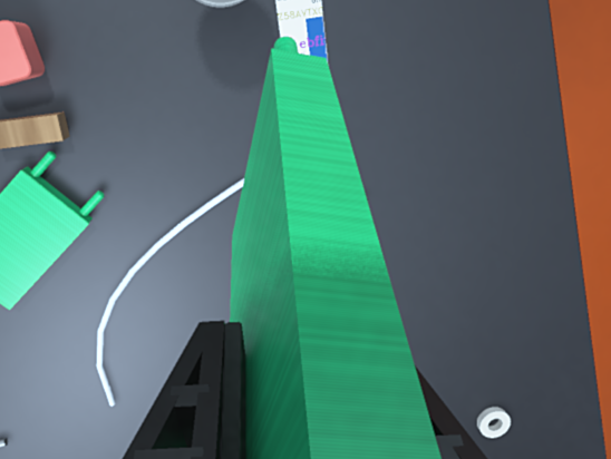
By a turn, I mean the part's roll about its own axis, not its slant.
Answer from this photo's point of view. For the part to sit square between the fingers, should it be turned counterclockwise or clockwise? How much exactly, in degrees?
counterclockwise, 13°
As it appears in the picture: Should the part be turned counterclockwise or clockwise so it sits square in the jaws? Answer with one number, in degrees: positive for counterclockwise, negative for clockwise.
13
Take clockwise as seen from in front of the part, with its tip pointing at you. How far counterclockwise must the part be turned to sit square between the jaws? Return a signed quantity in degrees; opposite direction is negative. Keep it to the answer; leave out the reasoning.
-13
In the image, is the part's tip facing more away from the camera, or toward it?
away
